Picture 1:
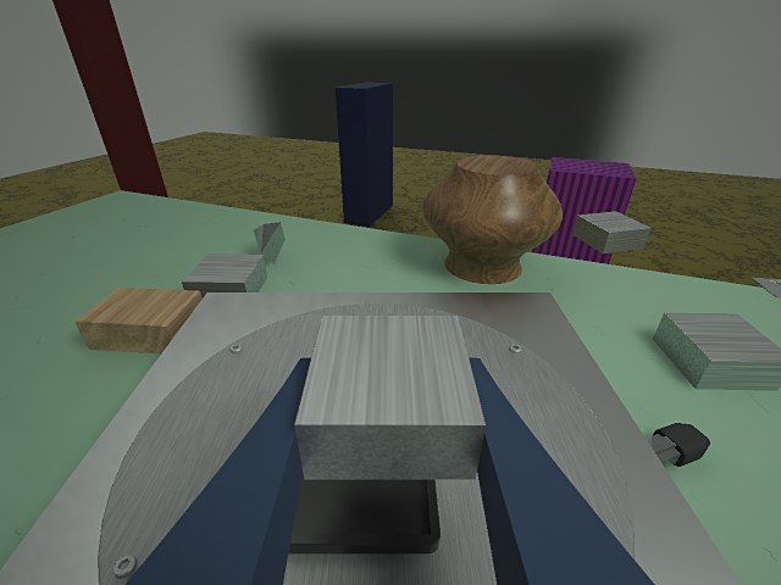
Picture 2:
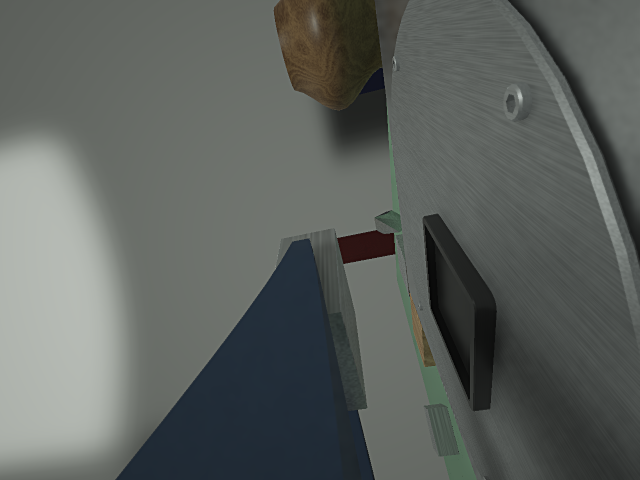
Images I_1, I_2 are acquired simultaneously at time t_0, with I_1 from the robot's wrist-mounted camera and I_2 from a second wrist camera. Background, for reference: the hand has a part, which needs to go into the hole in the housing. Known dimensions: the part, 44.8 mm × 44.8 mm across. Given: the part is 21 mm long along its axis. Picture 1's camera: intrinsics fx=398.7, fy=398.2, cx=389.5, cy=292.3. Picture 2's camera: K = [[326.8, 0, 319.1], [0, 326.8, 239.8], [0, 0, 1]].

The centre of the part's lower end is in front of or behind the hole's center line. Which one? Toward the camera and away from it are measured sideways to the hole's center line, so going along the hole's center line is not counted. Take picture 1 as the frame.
in front
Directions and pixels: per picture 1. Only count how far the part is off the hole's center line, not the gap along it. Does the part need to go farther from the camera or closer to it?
Farther from the camera, by 5.6 mm.
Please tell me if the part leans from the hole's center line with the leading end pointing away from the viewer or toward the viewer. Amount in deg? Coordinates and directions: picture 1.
0.0°
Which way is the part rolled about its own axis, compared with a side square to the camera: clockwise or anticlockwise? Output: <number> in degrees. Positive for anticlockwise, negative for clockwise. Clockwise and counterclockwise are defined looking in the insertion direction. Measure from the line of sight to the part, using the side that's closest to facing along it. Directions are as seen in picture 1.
0.0
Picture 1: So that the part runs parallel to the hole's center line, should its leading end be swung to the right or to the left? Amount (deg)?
0.0°
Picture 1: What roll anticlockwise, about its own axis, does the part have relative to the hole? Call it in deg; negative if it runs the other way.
0.0
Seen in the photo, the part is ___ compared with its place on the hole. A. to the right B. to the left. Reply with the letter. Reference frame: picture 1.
A
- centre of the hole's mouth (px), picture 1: [361, 467]
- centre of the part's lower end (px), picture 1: [390, 413]
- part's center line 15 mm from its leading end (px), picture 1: [390, 377]
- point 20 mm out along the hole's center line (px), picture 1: [359, 431]
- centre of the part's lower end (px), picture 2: [350, 312]
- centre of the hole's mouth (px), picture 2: [445, 307]
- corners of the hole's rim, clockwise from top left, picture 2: [424, 223], [470, 304], [469, 402], [430, 308]
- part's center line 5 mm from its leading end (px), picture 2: [336, 314]
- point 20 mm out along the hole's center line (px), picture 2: [391, 316]
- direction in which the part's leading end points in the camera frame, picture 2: [0.97, -0.20, -0.12]
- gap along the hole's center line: 34.6 mm
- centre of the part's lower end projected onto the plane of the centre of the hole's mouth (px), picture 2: [449, 295]
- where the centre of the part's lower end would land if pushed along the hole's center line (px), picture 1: [390, 480]
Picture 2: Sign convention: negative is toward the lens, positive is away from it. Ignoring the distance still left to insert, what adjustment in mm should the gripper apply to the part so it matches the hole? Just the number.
10.9
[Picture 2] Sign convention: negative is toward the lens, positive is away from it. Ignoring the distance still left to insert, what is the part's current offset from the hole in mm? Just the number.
-10.9
